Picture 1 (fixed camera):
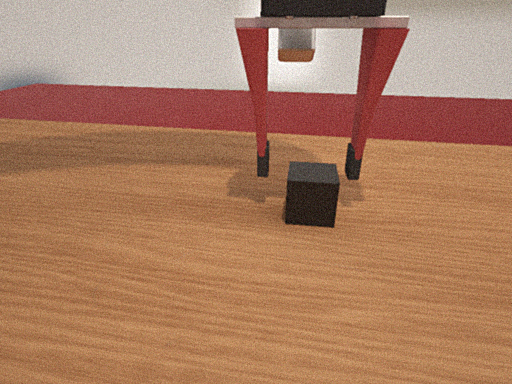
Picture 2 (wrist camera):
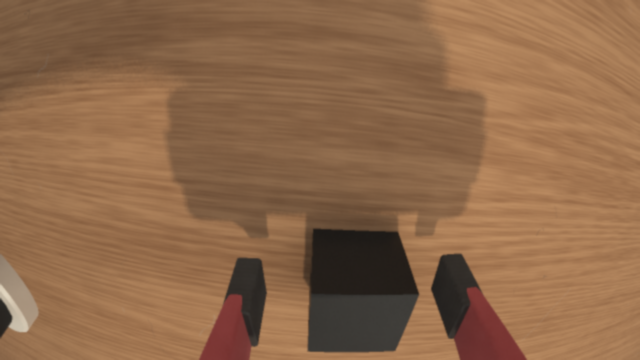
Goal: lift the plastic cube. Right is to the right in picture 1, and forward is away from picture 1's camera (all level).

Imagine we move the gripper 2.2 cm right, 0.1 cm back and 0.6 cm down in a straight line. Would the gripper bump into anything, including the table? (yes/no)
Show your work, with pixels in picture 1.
Path of the gripper's tip: [306, 174] to [336, 181]
Height above the table: 2.4 cm to 1.8 cm
After 1.6 cm, a finger hits the plastic cube at [289, 165].
Answer: yes
